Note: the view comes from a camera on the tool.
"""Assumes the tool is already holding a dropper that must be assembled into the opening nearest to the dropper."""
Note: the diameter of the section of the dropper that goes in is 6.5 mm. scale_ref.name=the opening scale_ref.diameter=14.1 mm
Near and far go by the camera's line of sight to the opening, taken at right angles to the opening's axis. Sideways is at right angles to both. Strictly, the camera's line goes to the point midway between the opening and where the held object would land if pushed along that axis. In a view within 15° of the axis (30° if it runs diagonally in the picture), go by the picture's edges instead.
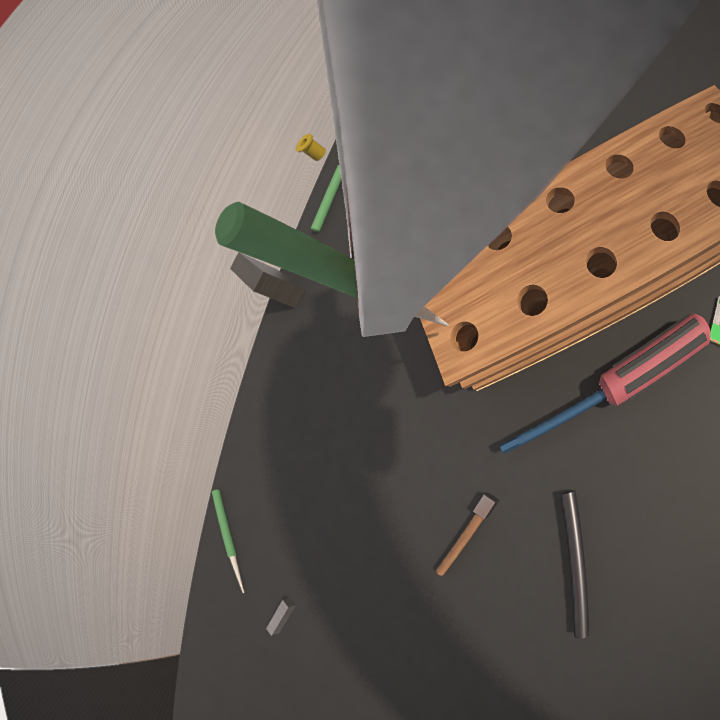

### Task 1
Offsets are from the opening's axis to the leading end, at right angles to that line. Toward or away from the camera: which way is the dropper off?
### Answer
Away from the camera

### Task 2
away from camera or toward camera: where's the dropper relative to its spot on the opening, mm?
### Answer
away from camera, 4.3 mm

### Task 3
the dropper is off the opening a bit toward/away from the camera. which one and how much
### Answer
away, 4.3 mm

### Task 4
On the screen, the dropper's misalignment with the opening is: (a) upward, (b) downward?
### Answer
(a) upward

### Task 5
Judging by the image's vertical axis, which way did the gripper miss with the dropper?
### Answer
Up

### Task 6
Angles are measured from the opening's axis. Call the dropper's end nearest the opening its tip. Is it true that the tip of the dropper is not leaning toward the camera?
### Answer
Yes

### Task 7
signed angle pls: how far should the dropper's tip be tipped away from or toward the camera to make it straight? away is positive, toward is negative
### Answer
-2.8°

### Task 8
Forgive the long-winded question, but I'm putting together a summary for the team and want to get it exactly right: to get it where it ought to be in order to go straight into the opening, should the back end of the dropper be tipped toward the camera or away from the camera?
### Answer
Away
